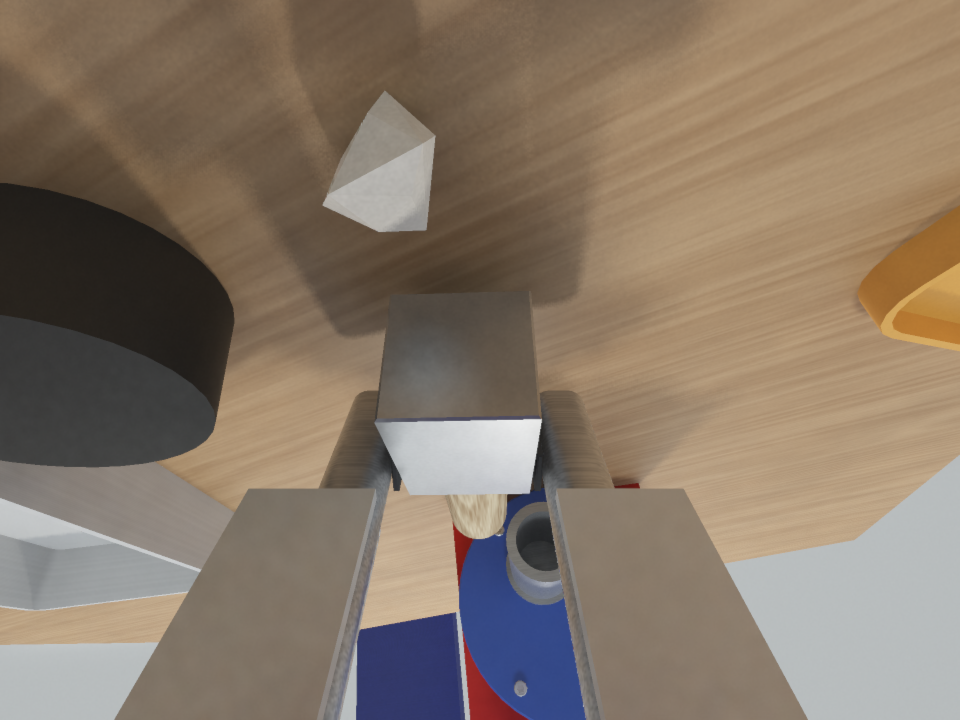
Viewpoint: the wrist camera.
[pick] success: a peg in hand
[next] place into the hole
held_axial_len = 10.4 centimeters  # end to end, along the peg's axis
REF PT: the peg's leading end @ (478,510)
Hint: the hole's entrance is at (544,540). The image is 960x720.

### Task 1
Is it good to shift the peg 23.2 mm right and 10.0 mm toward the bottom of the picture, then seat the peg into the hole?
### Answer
Not yet. Tilt the peg's rear end 3° left, pivoting on its tip. Then make that move, and slide it straight in.
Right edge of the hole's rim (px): (573,539)
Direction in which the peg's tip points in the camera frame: [0.04, 0.55, 0.84]
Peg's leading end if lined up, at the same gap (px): (545,537)
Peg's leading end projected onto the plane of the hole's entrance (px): (479,513)
